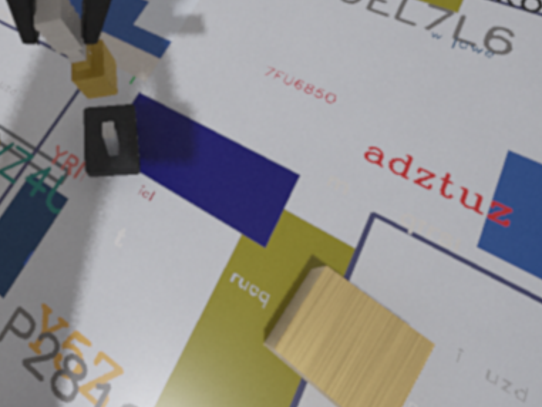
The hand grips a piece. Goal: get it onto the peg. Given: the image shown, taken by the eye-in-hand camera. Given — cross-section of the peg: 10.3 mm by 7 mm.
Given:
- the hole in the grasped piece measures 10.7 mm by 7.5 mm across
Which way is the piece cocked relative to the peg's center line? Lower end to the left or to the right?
Right
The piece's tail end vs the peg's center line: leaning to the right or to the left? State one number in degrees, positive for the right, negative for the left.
-11
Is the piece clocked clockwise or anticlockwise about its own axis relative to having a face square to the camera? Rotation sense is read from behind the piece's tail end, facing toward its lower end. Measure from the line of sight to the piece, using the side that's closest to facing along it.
Clockwise
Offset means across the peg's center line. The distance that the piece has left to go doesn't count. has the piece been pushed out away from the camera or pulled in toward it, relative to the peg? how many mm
pushed out away from the camera, 7.2 mm
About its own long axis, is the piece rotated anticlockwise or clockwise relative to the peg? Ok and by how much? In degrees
0°
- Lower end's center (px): (101, 79)
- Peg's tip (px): (108, 129)
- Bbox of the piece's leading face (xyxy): [86, 60, 118, 99]
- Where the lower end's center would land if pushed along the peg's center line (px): (111, 117)
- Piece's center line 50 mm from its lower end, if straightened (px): (87, 23)
